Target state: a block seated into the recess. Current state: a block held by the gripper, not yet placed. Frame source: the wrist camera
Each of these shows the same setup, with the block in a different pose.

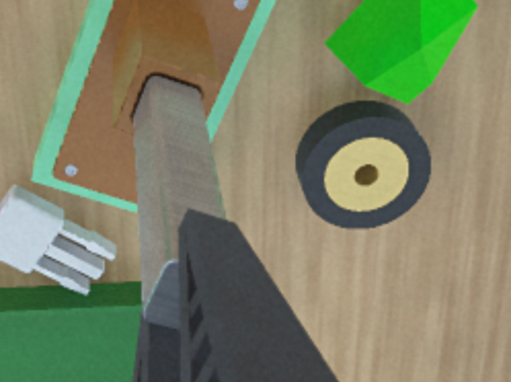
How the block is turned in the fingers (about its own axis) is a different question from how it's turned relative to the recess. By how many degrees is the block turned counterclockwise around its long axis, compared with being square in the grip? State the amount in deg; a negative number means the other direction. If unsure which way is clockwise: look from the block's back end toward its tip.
0

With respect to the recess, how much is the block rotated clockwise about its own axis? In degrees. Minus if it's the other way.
0

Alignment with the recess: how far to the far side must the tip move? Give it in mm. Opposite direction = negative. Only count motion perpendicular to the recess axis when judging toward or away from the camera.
0

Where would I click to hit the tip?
(166, 106)

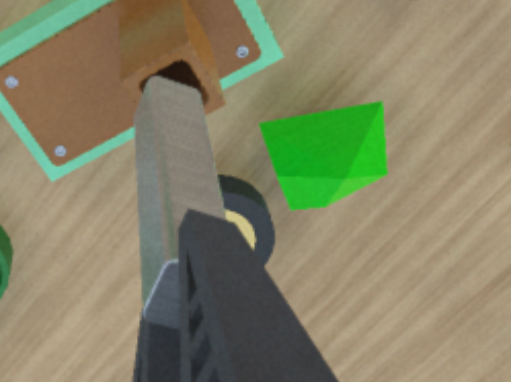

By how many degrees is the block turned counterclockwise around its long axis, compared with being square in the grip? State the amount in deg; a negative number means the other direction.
0

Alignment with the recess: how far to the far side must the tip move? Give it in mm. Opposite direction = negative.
4

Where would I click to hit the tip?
(166, 106)

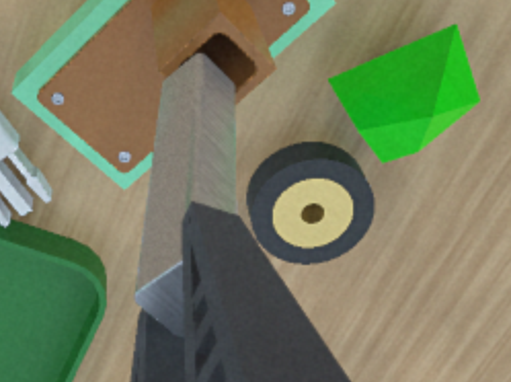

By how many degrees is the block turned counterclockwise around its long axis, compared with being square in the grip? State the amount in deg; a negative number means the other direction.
-26

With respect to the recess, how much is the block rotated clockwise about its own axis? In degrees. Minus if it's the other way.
1

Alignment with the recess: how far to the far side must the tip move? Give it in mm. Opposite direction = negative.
-1

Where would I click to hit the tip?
(198, 86)

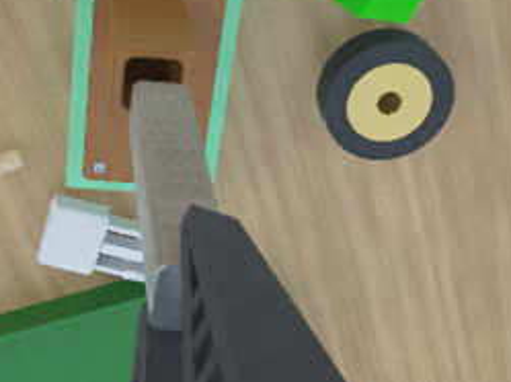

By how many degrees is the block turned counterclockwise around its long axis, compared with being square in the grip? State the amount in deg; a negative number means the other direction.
14

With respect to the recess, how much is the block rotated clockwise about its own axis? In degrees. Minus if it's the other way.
1

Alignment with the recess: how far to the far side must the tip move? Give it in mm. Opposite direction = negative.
-2

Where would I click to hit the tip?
(158, 108)

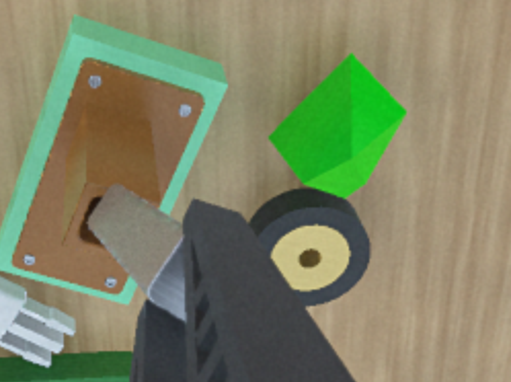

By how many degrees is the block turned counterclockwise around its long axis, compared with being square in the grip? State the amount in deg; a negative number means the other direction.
-17

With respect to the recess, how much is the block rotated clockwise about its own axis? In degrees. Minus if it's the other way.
17

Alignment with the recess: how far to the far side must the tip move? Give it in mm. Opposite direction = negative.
5

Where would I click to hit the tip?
(121, 217)

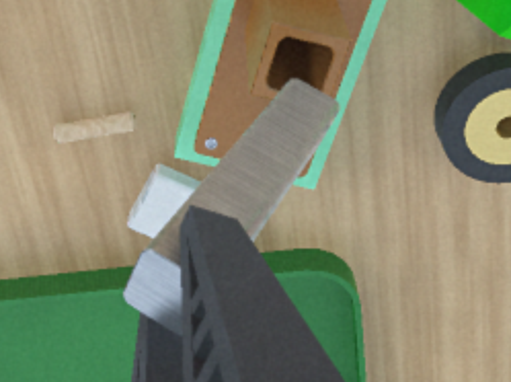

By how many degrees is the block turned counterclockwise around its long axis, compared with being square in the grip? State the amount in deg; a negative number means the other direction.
-2

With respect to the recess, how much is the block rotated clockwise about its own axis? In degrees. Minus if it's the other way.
8

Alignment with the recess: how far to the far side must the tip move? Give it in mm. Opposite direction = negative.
-1

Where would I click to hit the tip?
(304, 112)

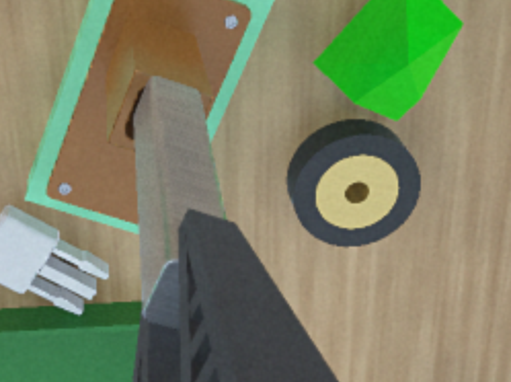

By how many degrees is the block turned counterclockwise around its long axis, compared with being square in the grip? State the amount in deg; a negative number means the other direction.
0

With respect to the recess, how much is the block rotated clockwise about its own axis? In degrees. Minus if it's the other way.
0

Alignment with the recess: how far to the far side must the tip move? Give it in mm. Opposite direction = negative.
4

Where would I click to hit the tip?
(166, 106)

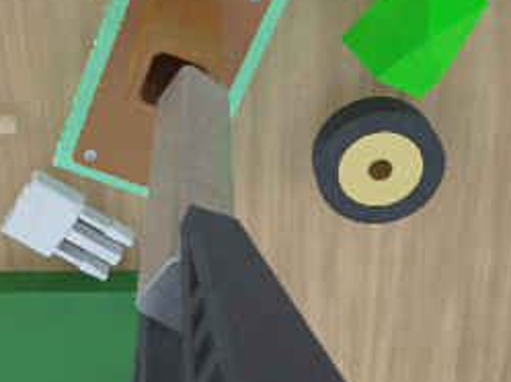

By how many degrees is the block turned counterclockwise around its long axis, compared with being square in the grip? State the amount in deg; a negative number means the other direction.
-12

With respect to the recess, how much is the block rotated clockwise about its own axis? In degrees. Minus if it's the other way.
12

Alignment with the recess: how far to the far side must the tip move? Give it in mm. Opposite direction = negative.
2

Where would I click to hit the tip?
(193, 97)
